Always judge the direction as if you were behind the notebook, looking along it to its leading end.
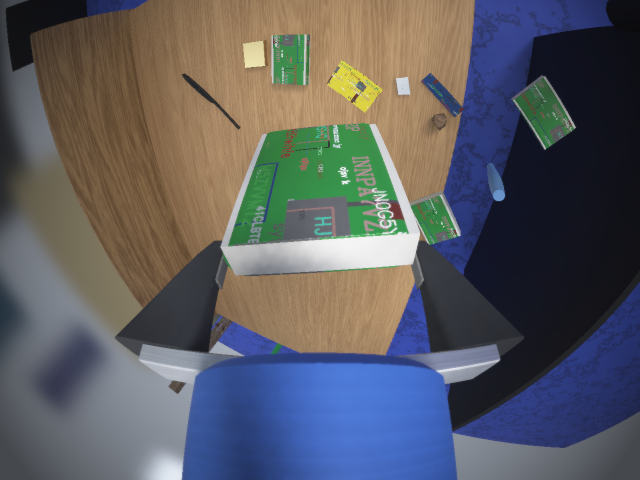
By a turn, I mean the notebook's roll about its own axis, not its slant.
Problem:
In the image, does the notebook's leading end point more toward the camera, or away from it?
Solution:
away
